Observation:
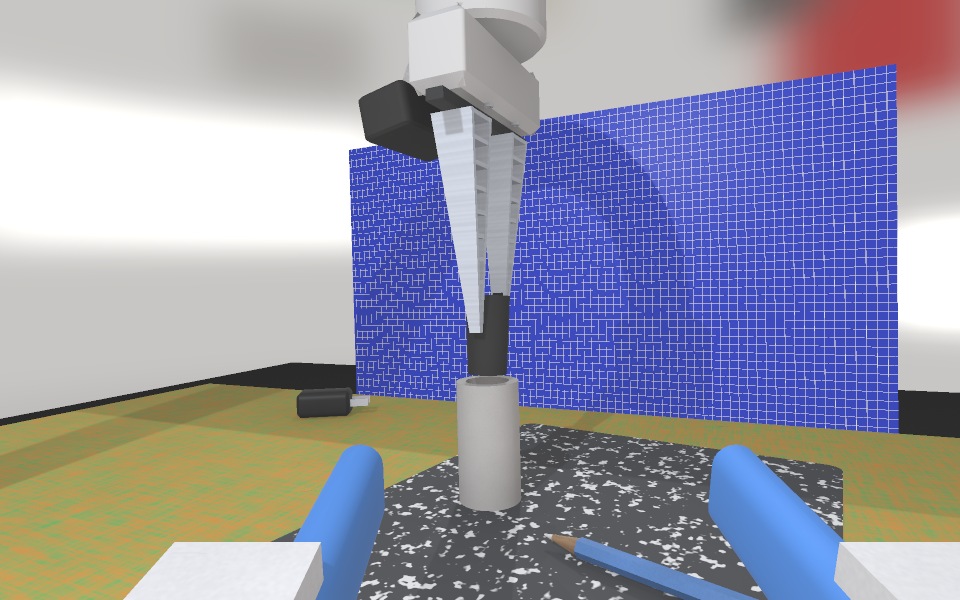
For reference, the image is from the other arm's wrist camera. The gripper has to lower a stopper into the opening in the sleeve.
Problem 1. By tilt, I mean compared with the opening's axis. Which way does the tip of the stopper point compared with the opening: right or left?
Left
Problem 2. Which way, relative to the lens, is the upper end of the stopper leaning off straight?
Away from the lens
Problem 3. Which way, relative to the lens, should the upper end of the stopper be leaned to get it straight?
Toward the lens
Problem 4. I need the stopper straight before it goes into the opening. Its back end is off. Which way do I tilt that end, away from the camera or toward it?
Toward the camera.
